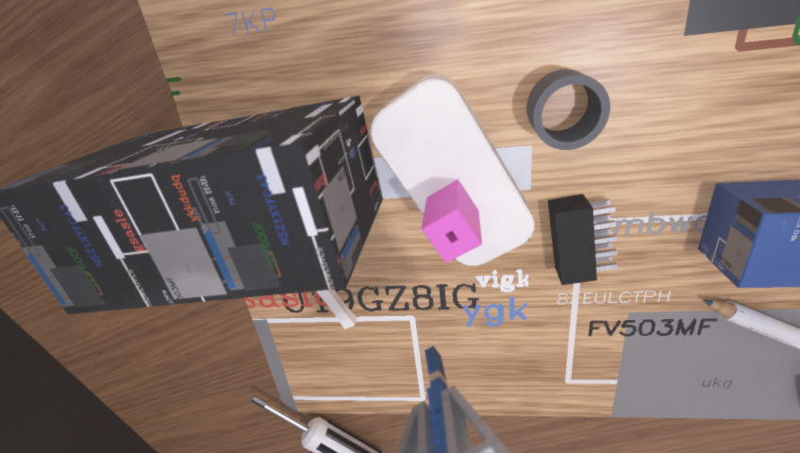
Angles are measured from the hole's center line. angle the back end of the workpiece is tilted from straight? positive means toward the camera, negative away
+5°
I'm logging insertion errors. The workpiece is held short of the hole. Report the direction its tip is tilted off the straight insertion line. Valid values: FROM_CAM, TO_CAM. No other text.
FROM_CAM
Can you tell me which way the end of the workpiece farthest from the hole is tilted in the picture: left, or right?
Right
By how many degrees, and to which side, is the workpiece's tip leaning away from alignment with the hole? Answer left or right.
10 degrees, left
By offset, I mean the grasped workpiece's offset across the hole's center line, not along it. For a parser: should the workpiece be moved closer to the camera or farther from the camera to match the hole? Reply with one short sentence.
It should be moved closer to the camera.
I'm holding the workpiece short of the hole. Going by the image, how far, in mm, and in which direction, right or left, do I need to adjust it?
4 mm, right
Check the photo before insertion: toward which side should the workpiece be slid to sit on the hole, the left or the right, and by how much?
The right, 4 mm
